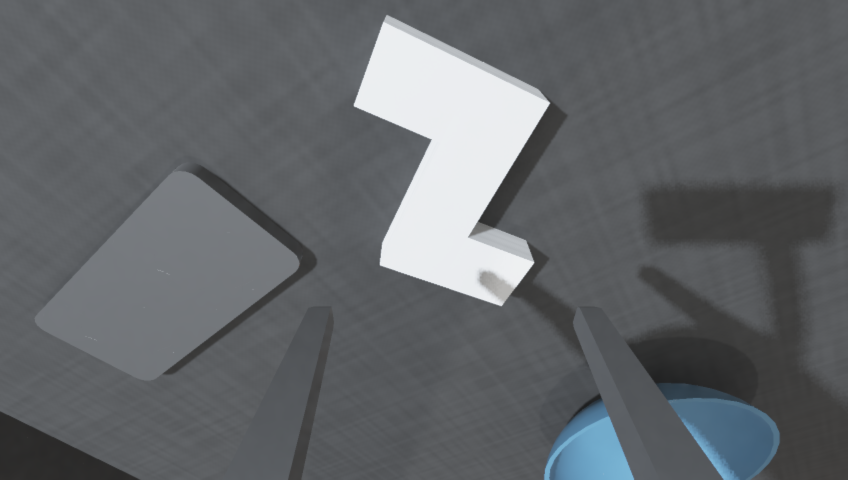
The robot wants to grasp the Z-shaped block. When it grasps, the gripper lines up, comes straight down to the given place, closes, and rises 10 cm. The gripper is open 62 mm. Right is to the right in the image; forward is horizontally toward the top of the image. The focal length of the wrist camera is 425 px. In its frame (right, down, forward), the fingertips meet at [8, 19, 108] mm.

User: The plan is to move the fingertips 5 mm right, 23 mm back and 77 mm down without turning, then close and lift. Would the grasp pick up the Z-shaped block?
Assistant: Yes.
